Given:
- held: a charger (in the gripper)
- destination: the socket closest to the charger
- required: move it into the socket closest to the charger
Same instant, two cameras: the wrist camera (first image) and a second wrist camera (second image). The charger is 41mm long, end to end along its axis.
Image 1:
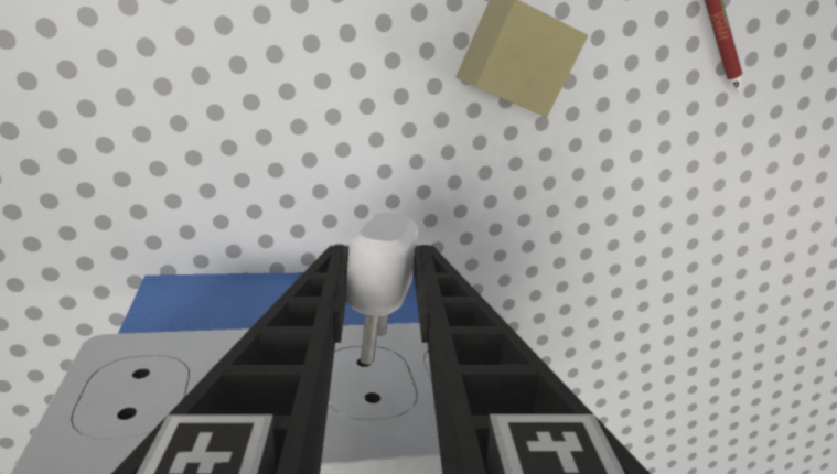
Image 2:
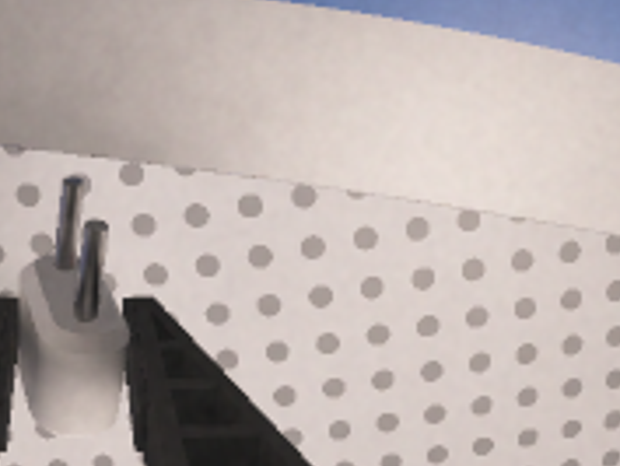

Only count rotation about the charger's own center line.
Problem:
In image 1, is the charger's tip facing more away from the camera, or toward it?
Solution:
Away

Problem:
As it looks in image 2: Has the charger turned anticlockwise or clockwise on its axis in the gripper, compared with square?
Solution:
Anticlockwise
